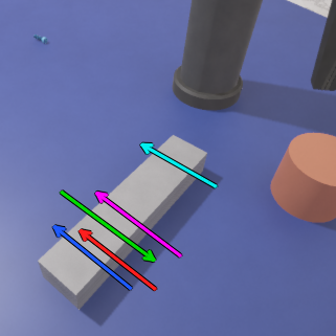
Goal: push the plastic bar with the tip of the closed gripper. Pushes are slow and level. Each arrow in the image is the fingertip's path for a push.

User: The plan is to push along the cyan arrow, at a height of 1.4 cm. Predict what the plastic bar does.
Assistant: It slides, and turns counterclockwise by about 35° (seen from above).
